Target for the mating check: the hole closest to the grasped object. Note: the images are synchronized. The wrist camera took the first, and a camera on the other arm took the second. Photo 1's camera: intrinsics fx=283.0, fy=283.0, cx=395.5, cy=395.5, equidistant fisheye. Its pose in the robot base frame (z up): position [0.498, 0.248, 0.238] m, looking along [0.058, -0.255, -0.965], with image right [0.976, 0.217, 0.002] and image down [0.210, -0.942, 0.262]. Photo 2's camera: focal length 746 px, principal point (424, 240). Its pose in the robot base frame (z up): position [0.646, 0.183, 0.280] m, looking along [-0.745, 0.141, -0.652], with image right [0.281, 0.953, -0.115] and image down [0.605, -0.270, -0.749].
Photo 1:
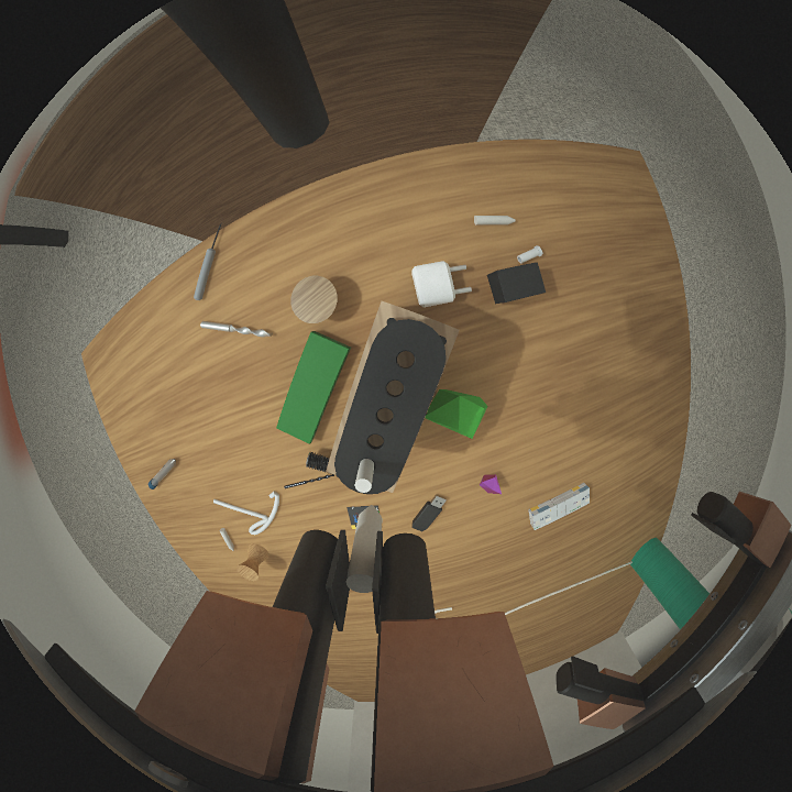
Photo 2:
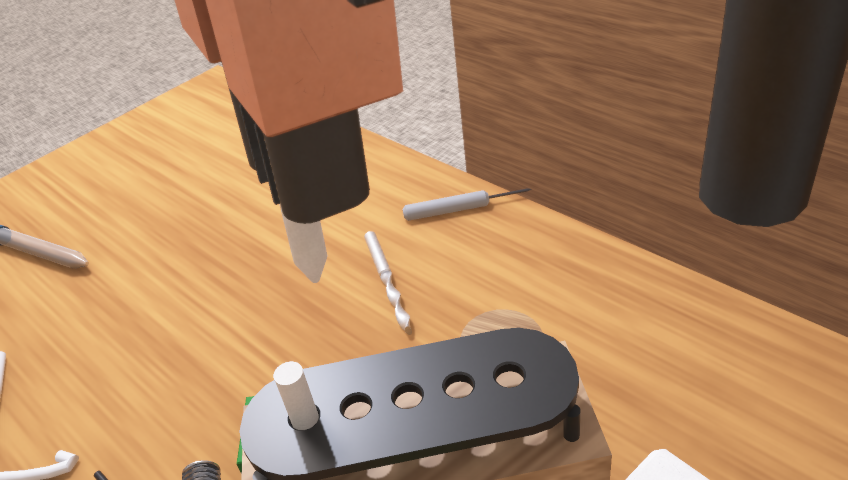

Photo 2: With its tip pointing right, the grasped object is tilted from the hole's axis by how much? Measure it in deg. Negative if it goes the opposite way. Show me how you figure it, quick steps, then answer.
Tip at (315, 280)
10 mm back along its center line: (308, 250)
If it were straight, that would be at (306, 251)
The difference has a component of 1.9 px right
At about 4.13 px/mm, that's 1.9 / 4.13 = 0.5 mm
Its back end leans asin(0.5 / 10) = 3° that way, so its tip points left
Answer: -3
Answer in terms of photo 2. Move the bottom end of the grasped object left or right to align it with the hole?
right
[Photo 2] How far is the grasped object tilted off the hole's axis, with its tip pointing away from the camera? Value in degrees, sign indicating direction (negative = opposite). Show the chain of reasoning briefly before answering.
If it were straight, the grasped object would be seen about 48° from end-on
It's seen about 49° from end-on
Its back end leans 49 - 48 = 1° away from the camera, so its tip points toward the camera
Answer: -1
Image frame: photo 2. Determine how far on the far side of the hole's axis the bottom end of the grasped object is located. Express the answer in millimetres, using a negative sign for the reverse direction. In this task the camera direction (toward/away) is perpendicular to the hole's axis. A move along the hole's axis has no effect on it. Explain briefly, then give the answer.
Photo 2: tip at (315, 280), hole at (355, 405)
Photo 1: tip at (371, 507), hole at (375, 442)
Let g be the gap along the axis, d the offset away from photo 2's camera, and s the offset to the right in photo 2
s ≈ -1.0 mm
In photo 2 it looks 32.9 mm out along the axis: 0.62 g + 0.79 d = 32.9
In photo 1 it looks 2.3 mm across the axis (right is positive): -1.0 d + 0.04 s = 2.3
Solving: g = 56.0 mm, d = -2.3 mm
Answer: -2.3
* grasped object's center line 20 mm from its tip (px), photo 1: (367, 542)
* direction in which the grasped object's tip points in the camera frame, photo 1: [0.00, -0.22, 0.98]
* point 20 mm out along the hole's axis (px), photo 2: (343, 363)
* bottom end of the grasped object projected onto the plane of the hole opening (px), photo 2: (354, 412)
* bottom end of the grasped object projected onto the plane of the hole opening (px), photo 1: (379, 444)
